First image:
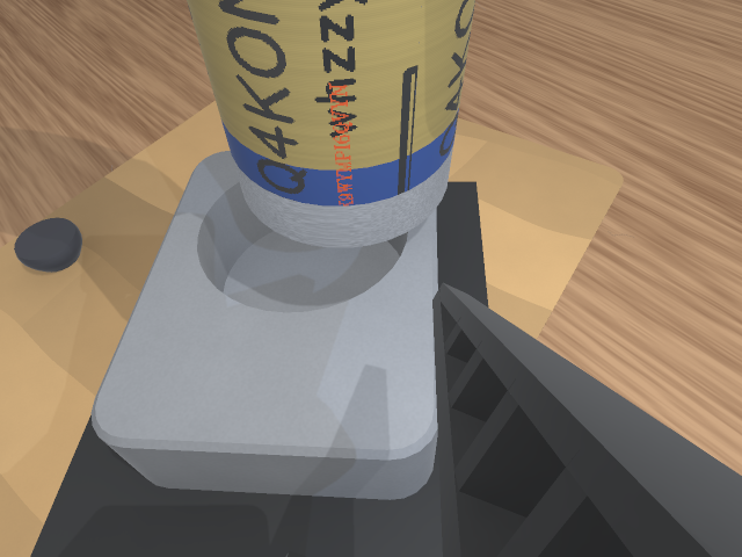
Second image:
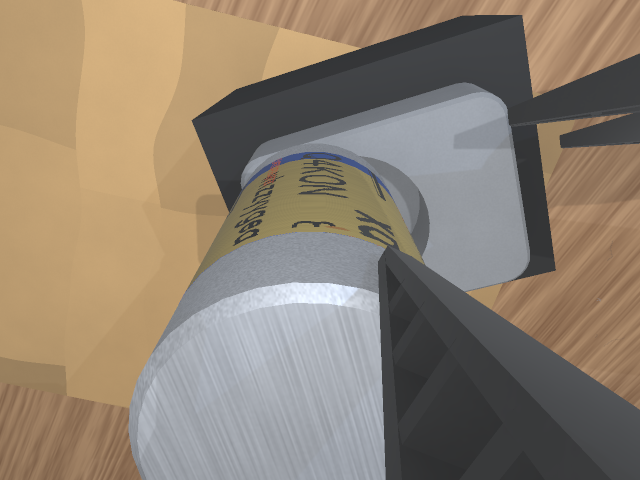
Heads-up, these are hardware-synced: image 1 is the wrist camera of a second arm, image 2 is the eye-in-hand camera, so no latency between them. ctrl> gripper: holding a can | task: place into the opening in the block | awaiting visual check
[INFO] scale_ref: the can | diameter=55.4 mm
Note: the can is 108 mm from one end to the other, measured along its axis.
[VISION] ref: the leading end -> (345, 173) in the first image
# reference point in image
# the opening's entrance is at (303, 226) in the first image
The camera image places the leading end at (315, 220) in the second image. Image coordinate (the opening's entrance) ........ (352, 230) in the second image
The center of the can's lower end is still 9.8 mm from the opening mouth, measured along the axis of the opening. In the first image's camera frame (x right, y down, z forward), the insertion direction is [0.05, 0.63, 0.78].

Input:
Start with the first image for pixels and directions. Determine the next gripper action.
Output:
Tilt the can's tail end 3° away from the camera, pivoting on its leading end. Shift the can 13.5 mm left and 7.7 mm towards the camera. Then guide it straight in.

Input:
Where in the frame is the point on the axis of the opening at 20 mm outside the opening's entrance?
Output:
(290, 168)

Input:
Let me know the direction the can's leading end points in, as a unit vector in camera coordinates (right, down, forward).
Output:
[0.01, 0.59, 0.81]

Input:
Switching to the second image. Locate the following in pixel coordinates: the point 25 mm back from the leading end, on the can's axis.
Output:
(314, 247)

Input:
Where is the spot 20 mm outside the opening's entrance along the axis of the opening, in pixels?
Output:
(353, 254)

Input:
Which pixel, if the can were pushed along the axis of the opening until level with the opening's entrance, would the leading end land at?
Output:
(316, 210)

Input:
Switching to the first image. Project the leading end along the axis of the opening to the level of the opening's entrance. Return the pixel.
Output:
(348, 200)
